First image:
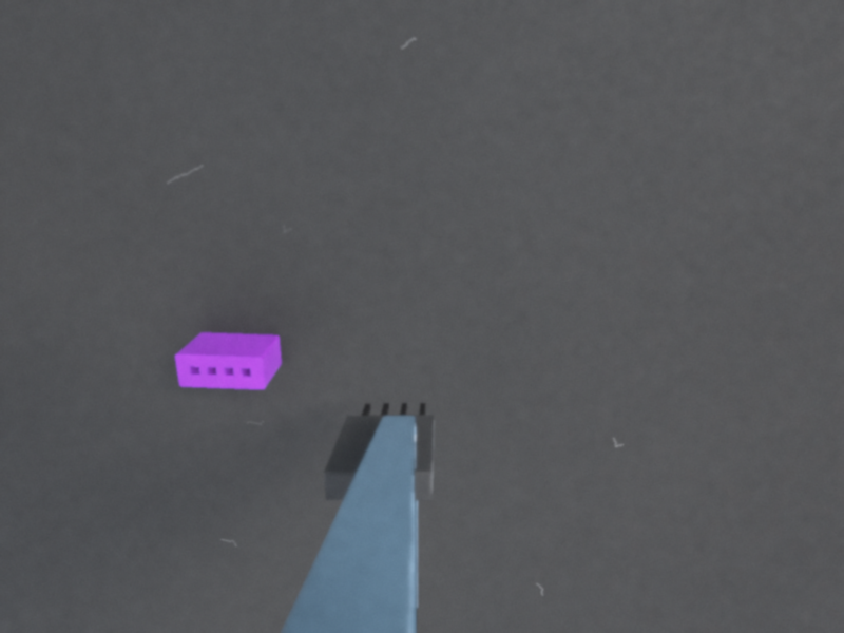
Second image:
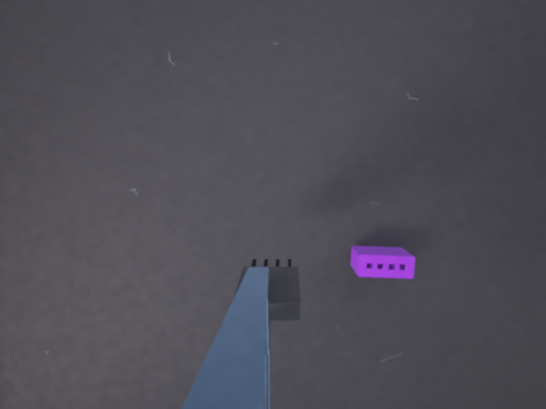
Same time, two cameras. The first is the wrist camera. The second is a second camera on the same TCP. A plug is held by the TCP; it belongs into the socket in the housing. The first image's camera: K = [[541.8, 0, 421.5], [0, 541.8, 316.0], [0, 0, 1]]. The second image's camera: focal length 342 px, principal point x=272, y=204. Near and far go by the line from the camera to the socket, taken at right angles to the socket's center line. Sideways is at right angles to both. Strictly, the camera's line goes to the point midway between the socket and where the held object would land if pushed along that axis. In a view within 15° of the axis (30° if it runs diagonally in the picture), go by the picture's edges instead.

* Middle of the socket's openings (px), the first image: x=220, y=372
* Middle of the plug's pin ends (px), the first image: x=395, y=405
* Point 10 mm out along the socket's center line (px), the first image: x=199, y=395
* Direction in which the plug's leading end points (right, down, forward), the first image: [0.04, -0.23, 0.97]
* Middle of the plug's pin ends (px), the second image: x=272, y=260
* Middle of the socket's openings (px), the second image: x=386, y=266
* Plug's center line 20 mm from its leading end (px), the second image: x=268, y=292
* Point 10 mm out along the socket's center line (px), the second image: x=396, y=277
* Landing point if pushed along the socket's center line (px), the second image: x=272, y=254
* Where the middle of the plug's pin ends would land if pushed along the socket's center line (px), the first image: x=398, y=389
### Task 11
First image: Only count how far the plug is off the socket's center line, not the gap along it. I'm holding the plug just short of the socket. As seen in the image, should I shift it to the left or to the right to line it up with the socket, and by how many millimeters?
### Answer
To the left, 33.3 mm
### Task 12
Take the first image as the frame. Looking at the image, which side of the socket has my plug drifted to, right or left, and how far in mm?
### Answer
Right, 33.3 mm
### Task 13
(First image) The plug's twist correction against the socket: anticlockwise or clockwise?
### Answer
The twist correction is clockwise.
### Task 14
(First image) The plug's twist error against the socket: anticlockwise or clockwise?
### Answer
The twist error is anticlockwise.
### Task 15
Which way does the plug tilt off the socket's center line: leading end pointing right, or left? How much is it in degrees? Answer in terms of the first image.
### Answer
Right, 3°
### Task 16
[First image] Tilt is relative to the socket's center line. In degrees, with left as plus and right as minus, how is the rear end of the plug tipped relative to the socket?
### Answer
+3°
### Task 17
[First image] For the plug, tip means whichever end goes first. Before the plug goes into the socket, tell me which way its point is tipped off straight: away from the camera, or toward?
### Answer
Away
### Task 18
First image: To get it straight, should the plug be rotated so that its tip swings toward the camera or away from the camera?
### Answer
Toward the camera
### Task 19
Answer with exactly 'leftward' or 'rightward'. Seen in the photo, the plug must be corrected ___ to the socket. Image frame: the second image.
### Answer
rightward
